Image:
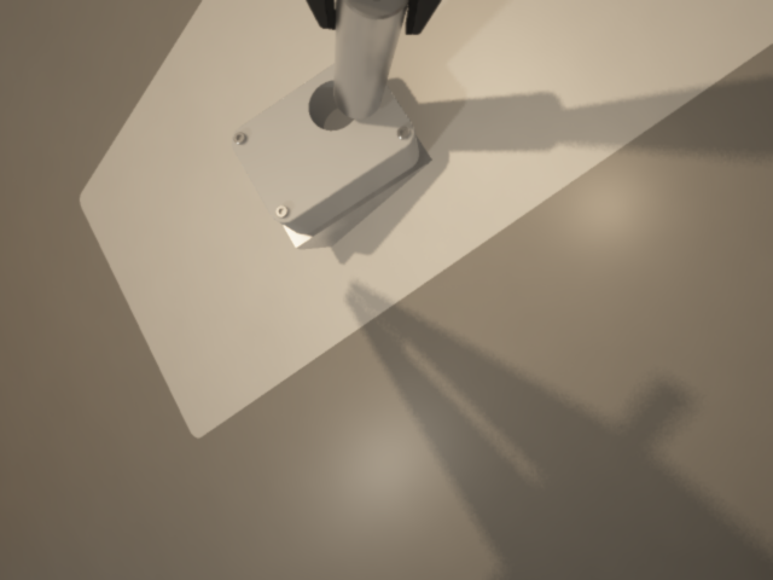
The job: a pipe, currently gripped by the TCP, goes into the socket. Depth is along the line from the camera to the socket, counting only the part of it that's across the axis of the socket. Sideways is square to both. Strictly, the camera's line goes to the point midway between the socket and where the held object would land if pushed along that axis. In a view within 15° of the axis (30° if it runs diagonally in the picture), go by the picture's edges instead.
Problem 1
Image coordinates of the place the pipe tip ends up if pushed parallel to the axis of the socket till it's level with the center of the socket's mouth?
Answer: x=360, y=100

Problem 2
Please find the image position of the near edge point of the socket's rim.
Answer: x=344, y=127

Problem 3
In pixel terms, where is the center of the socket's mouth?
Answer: x=333, y=105

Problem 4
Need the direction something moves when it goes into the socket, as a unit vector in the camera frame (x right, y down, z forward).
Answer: [0.16, 0.09, 0.98]

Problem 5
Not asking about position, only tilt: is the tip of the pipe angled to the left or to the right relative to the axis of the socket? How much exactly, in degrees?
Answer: Left, 12°

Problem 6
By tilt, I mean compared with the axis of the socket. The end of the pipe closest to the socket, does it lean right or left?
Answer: It leans left.

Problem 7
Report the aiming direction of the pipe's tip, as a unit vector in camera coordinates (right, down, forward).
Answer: [-0.12, 0.01, 0.99]

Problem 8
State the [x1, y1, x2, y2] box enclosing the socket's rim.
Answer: [308, 79, 359, 130]

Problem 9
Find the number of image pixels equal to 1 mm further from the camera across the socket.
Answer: 2.1

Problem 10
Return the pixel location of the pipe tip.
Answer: x=357, y=94

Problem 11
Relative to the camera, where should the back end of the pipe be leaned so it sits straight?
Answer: Away from the camera

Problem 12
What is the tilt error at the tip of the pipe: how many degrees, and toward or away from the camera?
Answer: 11° away from the camera

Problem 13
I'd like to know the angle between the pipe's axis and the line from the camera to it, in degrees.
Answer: 24°
